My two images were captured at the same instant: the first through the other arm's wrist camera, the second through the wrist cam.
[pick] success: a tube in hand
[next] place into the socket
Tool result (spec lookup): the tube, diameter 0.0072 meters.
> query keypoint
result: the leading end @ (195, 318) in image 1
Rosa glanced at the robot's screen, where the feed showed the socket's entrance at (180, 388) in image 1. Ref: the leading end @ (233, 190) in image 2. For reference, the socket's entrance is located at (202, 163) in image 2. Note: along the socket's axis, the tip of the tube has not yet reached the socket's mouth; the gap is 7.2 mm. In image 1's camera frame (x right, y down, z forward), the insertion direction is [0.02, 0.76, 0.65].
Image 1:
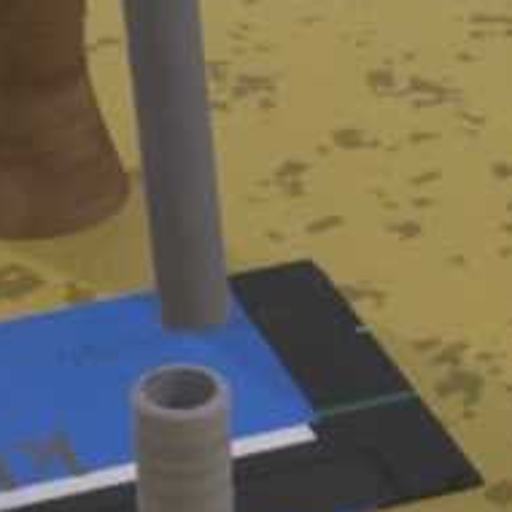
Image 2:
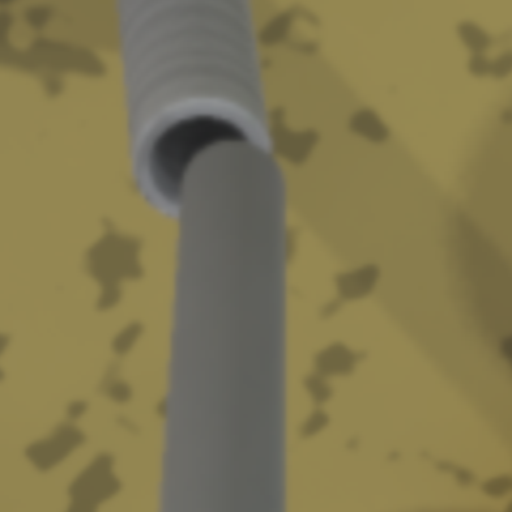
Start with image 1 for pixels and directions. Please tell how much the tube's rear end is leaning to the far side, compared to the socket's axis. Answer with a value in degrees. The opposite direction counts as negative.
9.9
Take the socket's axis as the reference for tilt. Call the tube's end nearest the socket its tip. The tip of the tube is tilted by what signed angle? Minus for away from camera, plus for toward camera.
+9.9°
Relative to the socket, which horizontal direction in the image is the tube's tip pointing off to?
Right
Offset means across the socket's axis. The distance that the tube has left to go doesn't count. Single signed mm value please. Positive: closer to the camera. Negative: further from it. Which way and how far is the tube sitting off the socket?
-2
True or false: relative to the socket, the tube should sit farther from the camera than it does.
False
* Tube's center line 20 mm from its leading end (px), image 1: (173, 123)
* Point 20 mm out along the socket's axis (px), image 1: (172, 214)
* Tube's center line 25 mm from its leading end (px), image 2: (229, 320)
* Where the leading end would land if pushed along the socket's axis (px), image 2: (227, 140)
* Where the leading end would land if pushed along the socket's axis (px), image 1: (197, 378)
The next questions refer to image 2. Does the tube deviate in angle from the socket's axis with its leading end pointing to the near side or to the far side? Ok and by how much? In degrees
Far side, 10.1 degrees
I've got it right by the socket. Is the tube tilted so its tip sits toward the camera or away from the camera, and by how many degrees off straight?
Tip away from the camera, 10.1°
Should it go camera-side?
No.
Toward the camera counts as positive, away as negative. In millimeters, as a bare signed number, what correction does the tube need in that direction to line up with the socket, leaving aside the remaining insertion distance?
-2
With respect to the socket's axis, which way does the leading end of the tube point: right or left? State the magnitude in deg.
Right, 3.2 degrees
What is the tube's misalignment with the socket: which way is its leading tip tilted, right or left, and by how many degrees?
Right, 3.2 degrees
